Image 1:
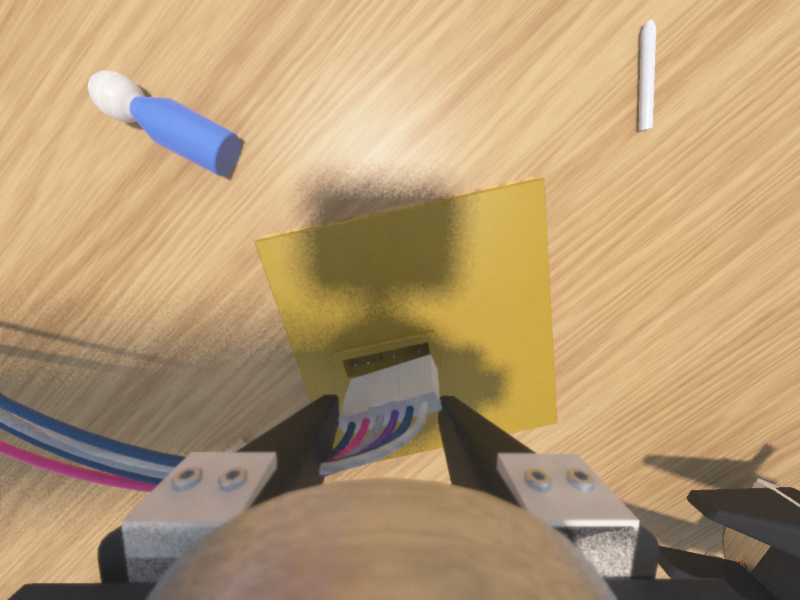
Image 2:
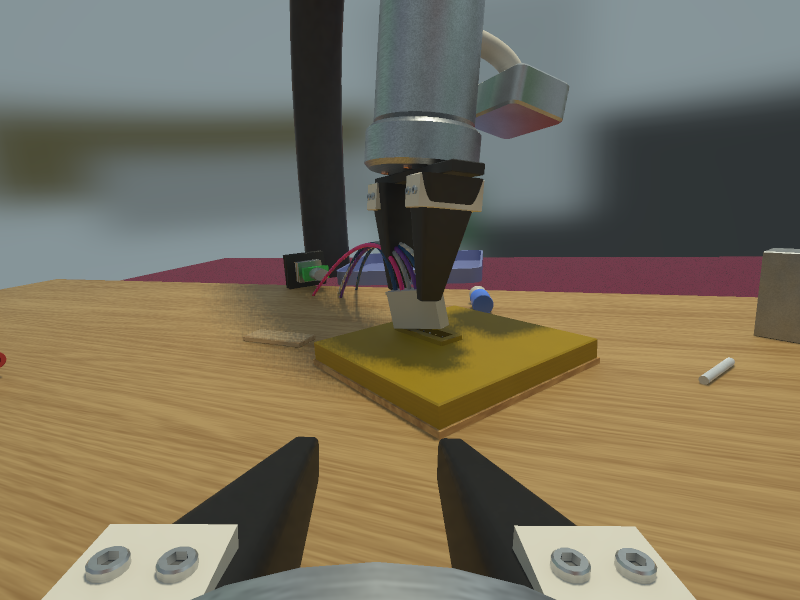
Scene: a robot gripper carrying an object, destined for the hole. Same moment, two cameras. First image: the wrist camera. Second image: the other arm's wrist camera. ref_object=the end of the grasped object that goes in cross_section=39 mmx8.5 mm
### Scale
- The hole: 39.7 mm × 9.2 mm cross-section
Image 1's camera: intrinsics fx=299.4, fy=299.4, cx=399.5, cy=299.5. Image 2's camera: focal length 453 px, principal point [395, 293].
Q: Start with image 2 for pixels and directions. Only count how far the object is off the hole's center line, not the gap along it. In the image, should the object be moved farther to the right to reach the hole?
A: Yes
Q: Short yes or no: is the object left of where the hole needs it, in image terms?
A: Yes
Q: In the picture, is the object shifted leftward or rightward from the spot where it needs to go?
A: It's shifted leftward.
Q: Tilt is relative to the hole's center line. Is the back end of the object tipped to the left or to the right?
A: left
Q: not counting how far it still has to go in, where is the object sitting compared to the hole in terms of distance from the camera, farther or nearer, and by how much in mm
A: nearer, 5 mm
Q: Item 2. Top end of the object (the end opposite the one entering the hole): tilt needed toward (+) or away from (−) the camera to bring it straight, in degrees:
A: 3°
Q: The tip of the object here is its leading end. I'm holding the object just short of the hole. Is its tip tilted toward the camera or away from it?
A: Toward the camera.
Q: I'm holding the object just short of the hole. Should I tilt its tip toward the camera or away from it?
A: Away from the camera.
